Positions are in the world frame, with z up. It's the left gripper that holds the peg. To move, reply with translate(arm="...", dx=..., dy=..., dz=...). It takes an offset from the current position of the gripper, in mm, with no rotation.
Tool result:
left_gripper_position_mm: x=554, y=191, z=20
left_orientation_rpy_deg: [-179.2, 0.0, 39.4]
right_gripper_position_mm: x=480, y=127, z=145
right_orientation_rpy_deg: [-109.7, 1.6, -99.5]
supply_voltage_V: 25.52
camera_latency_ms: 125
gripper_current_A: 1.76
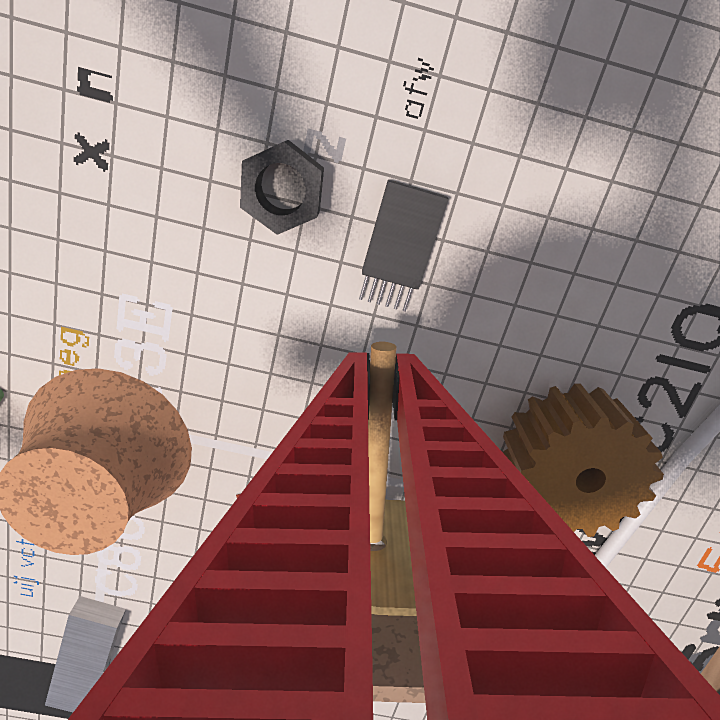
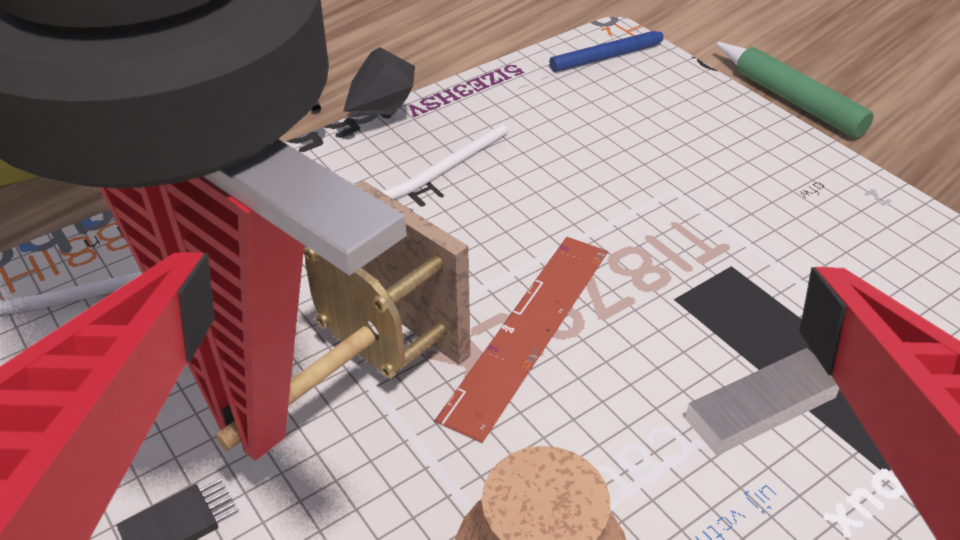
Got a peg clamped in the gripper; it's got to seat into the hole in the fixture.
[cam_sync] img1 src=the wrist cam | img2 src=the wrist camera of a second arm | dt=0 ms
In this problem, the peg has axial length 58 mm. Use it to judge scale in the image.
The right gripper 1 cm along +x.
translate(arm="right", dx=10, dy=0, dz=0)
